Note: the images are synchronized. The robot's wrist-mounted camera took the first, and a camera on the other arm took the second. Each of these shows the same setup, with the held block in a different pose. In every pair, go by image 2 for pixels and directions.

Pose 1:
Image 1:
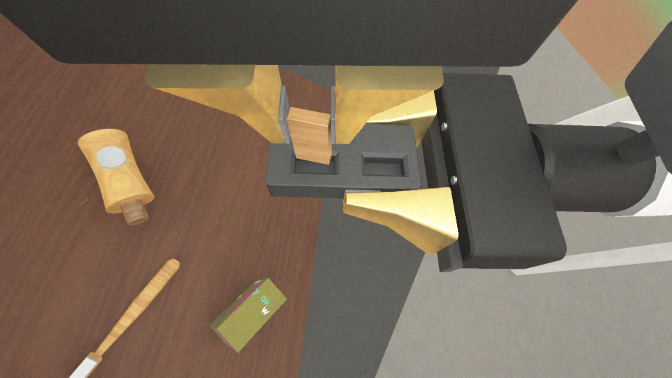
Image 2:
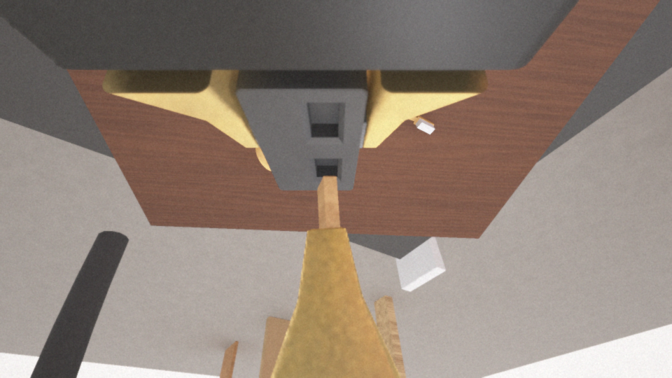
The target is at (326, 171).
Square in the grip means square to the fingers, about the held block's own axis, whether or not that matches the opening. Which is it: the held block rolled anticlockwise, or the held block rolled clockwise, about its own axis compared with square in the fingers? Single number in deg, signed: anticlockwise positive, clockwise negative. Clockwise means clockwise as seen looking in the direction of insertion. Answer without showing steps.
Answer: -12
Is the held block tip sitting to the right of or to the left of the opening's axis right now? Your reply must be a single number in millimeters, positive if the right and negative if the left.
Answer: 0.0
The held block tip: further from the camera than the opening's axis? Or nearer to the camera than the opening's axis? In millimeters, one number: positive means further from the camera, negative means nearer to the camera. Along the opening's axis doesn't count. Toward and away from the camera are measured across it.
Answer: 0.6

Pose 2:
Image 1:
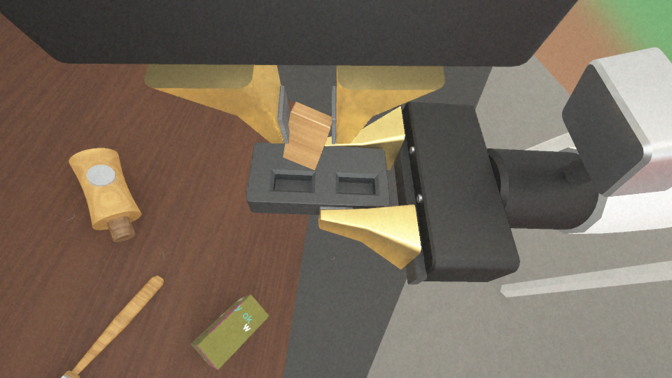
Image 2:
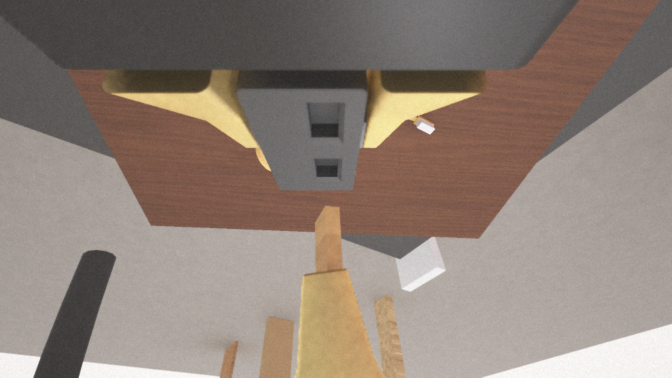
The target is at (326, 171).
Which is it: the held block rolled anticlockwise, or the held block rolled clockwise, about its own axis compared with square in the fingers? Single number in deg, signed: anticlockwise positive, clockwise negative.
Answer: -18
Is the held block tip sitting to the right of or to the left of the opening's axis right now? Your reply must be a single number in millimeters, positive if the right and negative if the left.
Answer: 0.2
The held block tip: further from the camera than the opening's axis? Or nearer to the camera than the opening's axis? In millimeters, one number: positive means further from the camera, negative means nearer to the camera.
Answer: -4.9

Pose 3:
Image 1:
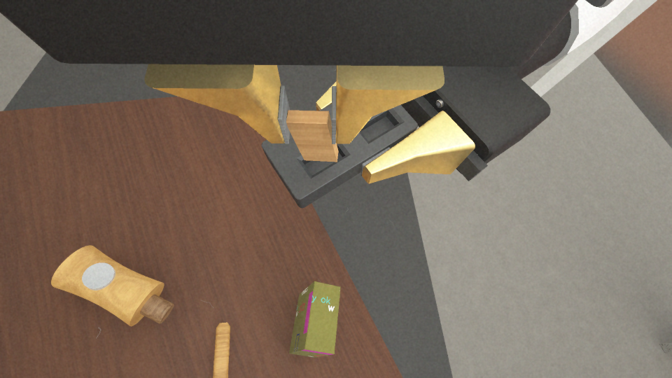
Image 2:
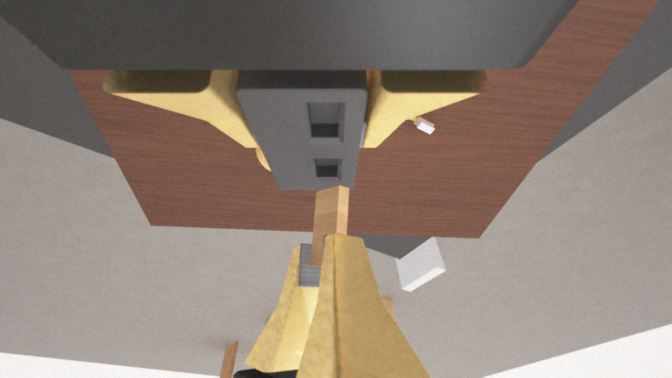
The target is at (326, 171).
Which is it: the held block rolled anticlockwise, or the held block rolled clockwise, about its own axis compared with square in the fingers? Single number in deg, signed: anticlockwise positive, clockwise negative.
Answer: -6
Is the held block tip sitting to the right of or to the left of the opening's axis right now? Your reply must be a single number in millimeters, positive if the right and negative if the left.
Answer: 2.9
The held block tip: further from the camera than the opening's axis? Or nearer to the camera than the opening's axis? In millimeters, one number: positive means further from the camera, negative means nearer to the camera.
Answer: 2.8

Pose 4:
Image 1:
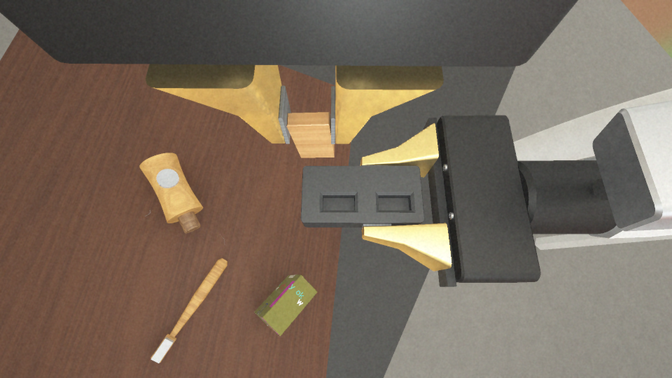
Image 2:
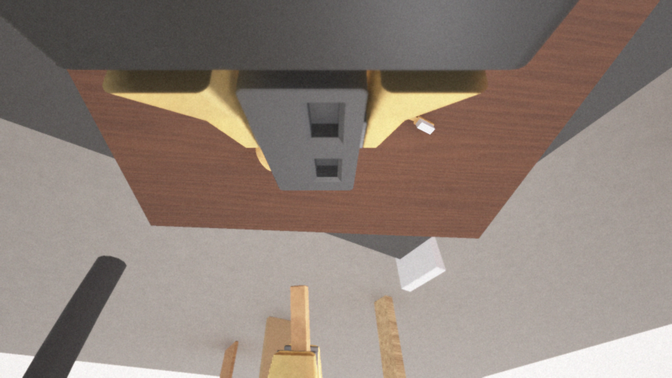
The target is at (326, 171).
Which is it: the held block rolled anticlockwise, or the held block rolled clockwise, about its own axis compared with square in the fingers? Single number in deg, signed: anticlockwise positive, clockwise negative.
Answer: 0
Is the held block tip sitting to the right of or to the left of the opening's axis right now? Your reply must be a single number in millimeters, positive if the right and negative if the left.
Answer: -11.1
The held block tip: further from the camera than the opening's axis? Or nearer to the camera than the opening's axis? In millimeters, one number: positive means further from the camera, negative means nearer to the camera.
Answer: 11.8

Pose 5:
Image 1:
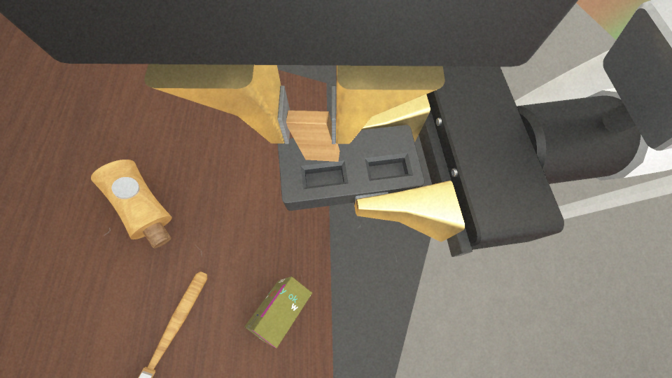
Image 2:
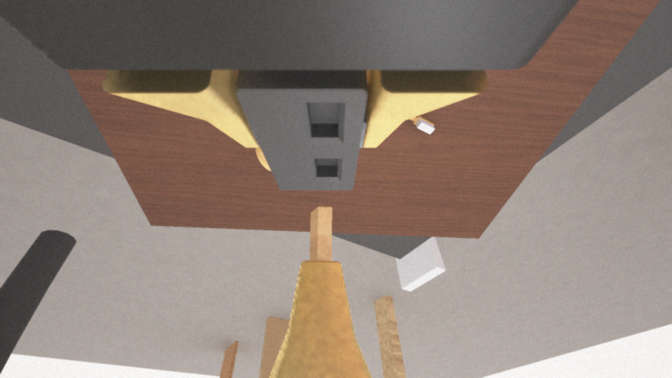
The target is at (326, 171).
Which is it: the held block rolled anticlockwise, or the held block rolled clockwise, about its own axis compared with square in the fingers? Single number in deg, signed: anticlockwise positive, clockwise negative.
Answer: -7
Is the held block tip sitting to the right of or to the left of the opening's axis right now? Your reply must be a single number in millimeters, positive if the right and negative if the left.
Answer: -2.4
